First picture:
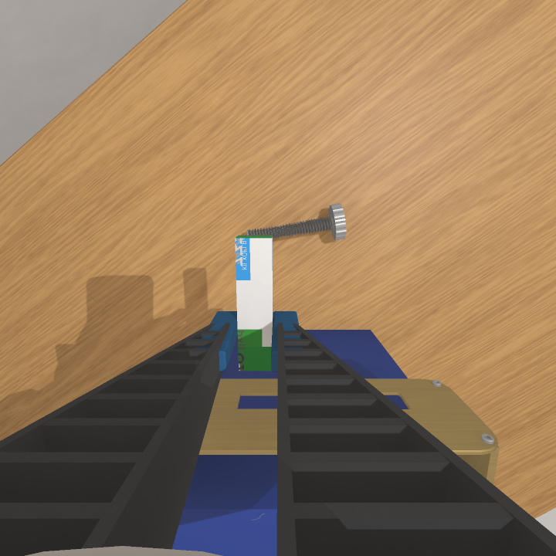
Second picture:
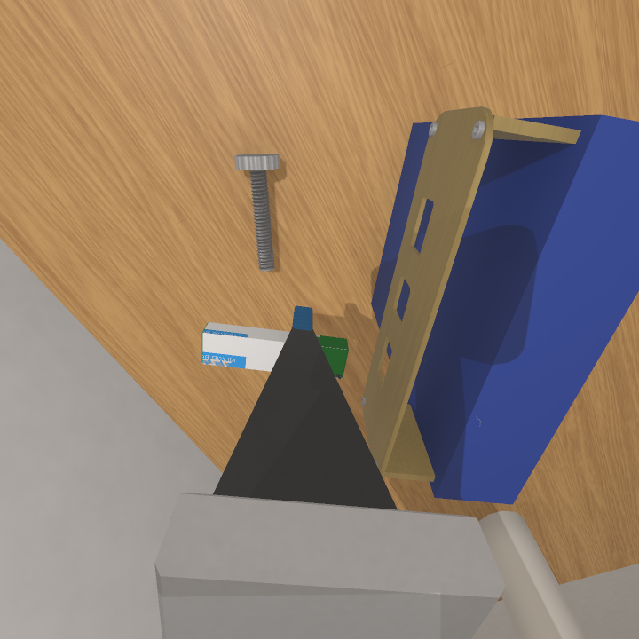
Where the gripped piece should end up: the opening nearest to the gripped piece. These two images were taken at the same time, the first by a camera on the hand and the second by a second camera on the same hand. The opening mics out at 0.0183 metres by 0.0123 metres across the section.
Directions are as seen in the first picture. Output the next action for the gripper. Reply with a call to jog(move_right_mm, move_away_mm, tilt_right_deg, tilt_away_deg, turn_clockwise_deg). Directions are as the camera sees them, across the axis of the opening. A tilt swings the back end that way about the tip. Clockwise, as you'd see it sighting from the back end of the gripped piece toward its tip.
jog(1.0, -0.2, 0, 0, 0)
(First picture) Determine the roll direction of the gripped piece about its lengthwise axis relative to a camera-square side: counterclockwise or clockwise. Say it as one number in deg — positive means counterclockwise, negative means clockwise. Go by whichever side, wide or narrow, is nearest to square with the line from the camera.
-4.2
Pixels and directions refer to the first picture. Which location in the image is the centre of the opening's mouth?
(259, 400)
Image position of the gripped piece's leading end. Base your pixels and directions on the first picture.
(256, 366)
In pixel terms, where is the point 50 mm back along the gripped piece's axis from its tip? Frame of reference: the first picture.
(254, 253)
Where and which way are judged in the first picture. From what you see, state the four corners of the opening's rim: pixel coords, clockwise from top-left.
(240, 392), (279, 392), (279, 408), (237, 408)
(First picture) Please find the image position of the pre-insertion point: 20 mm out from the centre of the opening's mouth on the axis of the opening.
(258, 359)
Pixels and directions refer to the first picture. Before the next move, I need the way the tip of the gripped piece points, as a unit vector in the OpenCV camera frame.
[0.00, 0.98, 0.21]
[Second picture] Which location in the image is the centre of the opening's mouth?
(384, 361)
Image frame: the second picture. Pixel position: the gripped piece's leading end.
(345, 359)
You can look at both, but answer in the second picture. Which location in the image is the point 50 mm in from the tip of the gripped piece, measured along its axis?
(222, 344)
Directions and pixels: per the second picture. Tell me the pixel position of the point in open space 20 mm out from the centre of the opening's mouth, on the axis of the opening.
(336, 356)
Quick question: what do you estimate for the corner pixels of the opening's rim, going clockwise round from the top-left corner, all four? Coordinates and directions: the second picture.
(386, 335), (392, 351), (381, 388), (377, 371)
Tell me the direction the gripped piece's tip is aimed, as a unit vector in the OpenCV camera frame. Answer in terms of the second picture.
[0.99, 0.12, 0.08]
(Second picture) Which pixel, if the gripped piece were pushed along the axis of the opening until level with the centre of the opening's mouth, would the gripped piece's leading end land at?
(383, 363)
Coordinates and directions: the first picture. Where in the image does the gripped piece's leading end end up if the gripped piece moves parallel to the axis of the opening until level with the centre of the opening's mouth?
(256, 400)
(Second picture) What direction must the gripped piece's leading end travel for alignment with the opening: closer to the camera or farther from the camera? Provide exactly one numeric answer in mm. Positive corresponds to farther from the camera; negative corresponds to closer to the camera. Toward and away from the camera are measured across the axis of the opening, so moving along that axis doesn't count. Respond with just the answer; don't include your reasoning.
-0.7
